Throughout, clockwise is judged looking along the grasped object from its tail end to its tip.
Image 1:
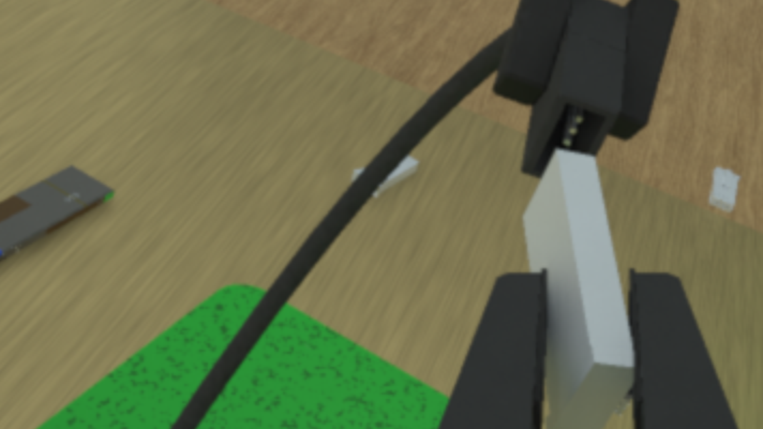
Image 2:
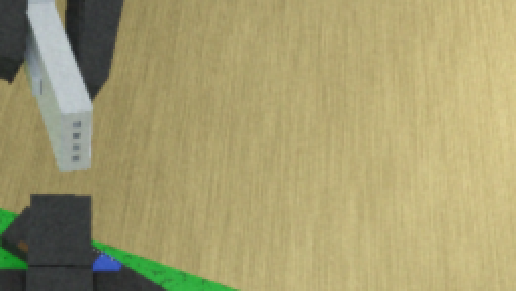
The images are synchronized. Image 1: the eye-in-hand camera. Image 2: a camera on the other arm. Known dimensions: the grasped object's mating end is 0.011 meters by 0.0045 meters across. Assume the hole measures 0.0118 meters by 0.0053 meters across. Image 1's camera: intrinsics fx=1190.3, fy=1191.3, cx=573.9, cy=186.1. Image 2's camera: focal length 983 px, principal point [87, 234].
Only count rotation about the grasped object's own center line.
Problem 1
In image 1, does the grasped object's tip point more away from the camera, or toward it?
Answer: Away
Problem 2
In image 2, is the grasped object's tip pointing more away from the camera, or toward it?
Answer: Toward
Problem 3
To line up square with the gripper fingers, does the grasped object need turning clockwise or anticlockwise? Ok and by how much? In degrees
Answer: Anticlockwise, 22°
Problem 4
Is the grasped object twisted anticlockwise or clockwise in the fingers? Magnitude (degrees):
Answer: Clockwise, 22°
